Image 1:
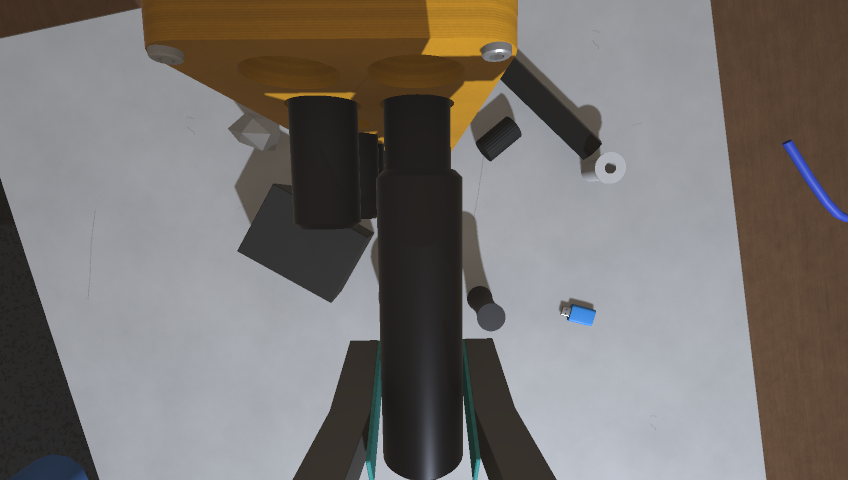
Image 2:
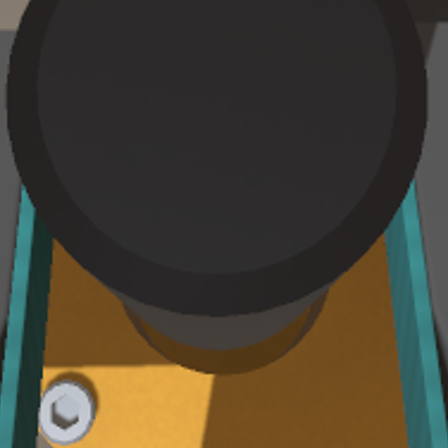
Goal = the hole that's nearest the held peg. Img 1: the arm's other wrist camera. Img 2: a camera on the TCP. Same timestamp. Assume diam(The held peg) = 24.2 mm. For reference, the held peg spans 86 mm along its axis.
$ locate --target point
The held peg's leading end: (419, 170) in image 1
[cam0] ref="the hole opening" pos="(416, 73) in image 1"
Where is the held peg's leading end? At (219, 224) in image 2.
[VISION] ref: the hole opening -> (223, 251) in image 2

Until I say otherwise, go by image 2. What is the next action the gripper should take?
It's lined up and straight, so slide it straight in.
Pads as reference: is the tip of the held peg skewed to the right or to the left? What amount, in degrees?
0°
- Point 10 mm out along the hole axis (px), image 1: (416, 111)
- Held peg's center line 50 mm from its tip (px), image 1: (421, 342)
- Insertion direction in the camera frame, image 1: [-0.01, -0.99, -0.11]
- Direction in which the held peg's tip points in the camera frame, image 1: [-0.01, -0.99, -0.11]
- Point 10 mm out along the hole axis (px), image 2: (223, 245)
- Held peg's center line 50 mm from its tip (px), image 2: (218, 163)
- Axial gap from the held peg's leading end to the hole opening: 26.0 mm
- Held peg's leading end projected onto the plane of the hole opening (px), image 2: (219, 244)
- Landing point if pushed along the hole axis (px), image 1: (417, 74)
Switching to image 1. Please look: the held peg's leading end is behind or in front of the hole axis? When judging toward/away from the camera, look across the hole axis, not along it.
Behind
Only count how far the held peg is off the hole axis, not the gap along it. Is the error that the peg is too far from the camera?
Yes
